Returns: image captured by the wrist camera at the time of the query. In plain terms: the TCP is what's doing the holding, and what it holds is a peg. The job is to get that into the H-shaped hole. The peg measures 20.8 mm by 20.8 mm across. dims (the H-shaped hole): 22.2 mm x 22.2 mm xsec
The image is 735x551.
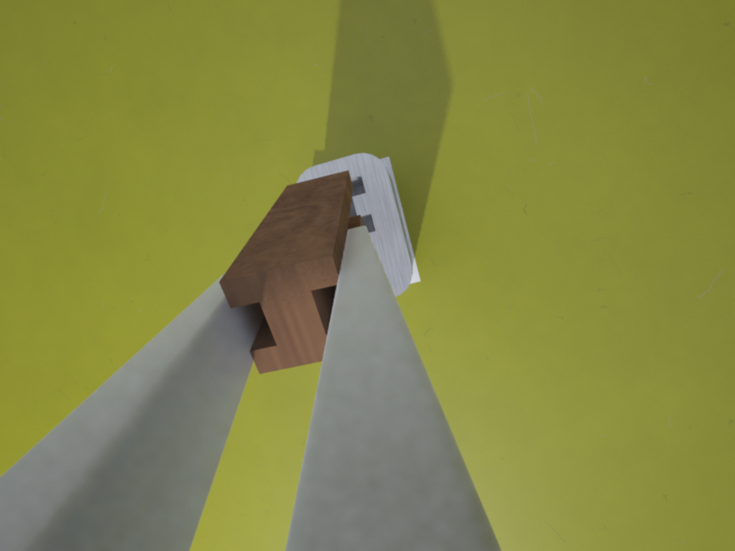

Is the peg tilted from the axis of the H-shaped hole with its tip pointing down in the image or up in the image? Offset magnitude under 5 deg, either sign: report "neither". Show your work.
Tip at (326, 208)
50 mm back along its center line: (307, 271)
If it were straight, that would be at (280, 201)
The difference has a component of 69.9 px down in the image
At about 4.5 px/mm, that's 69.9 / 4.5 = 15.5 mm
Its tail end leans asin(15.5 / 50) = 18° that way, so its tip points up in the image
So: up
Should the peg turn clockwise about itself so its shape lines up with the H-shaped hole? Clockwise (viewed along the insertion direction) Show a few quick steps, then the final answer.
Across its tip, its midline runs from (296, 215) to (356, 200)
Matched to the H-shaped hole, that would run from (297, 216) to (356, 199)
So it's rolled about 2° clockwise
So: no
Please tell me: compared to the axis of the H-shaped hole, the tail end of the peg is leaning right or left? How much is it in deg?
right, 6 deg
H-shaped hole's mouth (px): (341, 210)
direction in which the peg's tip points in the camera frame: [0.00, -0.43, 0.90]
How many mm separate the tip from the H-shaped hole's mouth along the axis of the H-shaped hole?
Unclear from nearly end-on: roughly 13 to 31 mm. A side view would help.
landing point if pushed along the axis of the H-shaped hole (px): (340, 210)
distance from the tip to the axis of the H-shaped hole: 0.6 mm
